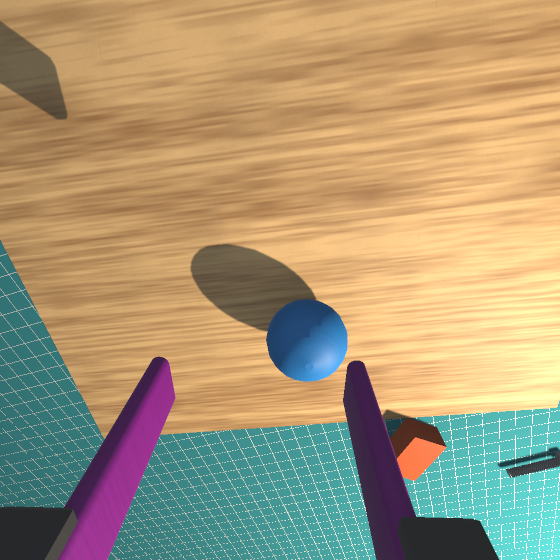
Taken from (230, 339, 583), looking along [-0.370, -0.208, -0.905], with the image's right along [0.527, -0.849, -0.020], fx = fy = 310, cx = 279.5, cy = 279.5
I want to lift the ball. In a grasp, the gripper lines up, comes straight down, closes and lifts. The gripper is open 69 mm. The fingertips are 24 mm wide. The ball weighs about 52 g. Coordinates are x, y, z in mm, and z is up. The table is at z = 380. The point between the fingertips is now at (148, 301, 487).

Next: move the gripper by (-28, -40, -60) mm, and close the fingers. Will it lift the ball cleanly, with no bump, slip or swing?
No.

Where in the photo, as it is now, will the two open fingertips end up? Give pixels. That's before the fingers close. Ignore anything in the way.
(245, 366) and (353, 368)

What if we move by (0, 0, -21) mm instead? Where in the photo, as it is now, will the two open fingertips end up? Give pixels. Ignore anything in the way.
(188, 346) and (336, 349)

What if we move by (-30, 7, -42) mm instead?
(165, 354) and (289, 356)

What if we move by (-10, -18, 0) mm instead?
(201, 411) and (363, 414)

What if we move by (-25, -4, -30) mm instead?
(179, 371) and (311, 374)
